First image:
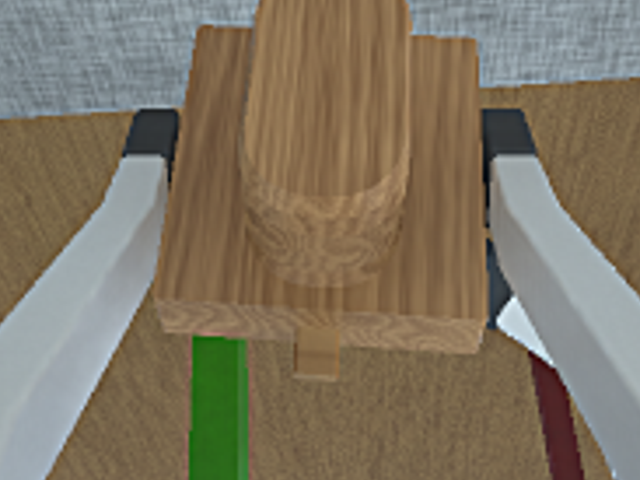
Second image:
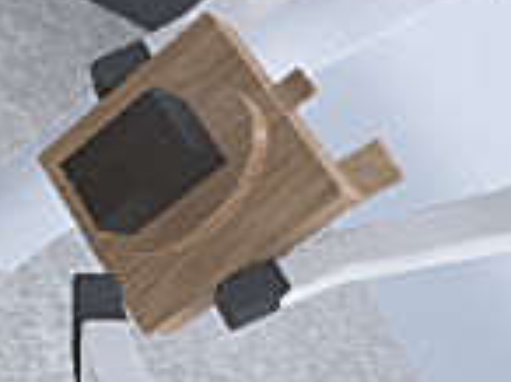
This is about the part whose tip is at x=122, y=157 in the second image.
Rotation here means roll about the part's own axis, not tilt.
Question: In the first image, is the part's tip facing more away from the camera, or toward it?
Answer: away
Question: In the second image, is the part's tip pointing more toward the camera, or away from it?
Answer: toward
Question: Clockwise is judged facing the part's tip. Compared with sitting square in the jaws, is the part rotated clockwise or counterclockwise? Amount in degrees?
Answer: 4 degrees counterclockwise
